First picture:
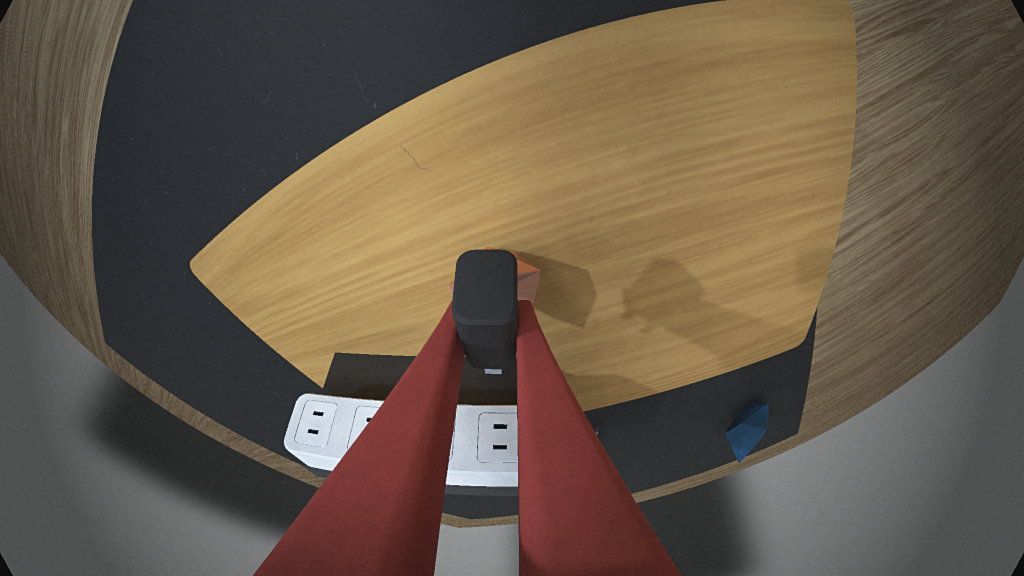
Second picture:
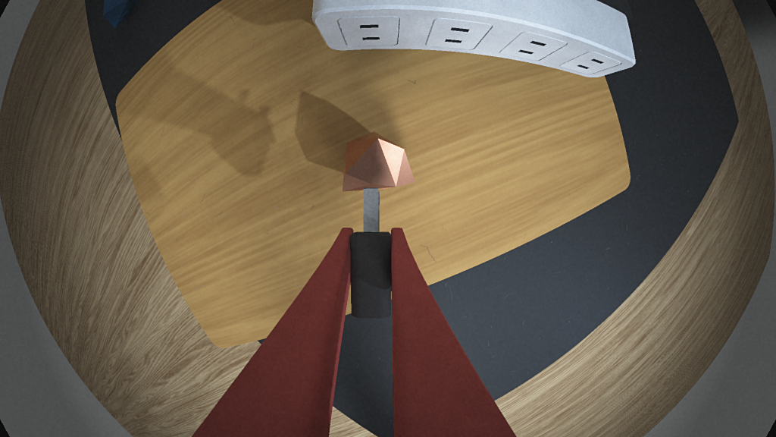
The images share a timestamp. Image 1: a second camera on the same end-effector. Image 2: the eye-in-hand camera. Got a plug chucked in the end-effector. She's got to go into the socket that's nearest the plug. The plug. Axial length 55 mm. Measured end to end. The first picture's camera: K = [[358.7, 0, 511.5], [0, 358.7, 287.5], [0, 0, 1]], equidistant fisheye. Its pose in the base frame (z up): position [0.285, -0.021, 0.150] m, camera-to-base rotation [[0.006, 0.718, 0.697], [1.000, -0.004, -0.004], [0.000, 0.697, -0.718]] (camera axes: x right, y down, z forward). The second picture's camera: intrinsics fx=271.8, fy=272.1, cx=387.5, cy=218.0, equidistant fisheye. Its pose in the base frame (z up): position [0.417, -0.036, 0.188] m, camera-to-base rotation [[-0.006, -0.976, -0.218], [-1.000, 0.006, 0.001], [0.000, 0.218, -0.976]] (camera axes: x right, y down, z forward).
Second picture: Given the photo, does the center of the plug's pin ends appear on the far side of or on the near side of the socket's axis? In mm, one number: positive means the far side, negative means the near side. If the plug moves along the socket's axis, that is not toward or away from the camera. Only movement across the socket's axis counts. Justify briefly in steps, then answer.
The second picture: leading end at [372, 189], socket at [370, 32]
The first picture: leading end at [493, 357], socket at [500, 436]
Let g be the gap along the axis, d the offset away from the second picture's camera, and s the offset to the right in the second picture
s ≈ 0.6 mm
In the second picture it looks 65.7 mm out along the axis: 0.89 g + 0.45 d = 65.7
In the first picture it looks 31.8 mm out along the axis: 0.38 g + 0.91 d + 0.15 s = 31.8
Solving: g = 71.2 mm, d = 5.1 mm
Answer: 5.1

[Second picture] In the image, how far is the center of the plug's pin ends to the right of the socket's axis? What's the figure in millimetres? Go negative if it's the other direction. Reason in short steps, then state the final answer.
Leading end at [372, 189], socket at [370, 32]
Gap along the axis ≈ 70.8 mm
Pushed straight in, it lands at [371, 37]
Its miss has a component of 1.4 px right
Scale that way ≈ 2.26 px/mm
Offset = 1.4 / 2.26 = 0.6 mm
Answer: 0.6

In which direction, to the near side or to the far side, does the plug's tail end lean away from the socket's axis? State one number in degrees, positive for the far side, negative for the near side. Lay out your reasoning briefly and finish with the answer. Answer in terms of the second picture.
If it were straight, the plug would be seen about 97° from end-on
It's seen about 83° from end-on
Its tail end leans 97 - 83 = 14° to the near side, so its leading end points to the far side
Answer: -14

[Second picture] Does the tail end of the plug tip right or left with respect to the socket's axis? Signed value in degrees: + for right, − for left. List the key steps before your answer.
Leading end at [372, 189]
50 mm back along its center line: [372, 301]
If it were straight, that would be at [374, 292]
The difference has a component of 2.5 px left
At about 2.12 px/mm, that's 2.5 / 2.12 = 1.2 mm
Its tail end leans asin(1.2 / 50) = 1° that way, so its leading end points right
Answer: -1

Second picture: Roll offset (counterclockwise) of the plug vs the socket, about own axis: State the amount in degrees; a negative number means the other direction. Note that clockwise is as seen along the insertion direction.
0

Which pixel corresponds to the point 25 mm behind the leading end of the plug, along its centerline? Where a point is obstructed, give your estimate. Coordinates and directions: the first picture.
[490, 330]

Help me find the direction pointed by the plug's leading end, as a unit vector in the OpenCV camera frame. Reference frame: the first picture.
[0.00, 0.53, 0.85]

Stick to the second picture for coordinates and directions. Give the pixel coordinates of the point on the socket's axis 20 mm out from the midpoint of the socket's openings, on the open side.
[369, 73]

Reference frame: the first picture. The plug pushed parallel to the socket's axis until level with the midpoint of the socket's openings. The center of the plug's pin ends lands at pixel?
[499, 428]

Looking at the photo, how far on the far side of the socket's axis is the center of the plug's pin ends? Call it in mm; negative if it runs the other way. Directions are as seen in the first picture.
5.4
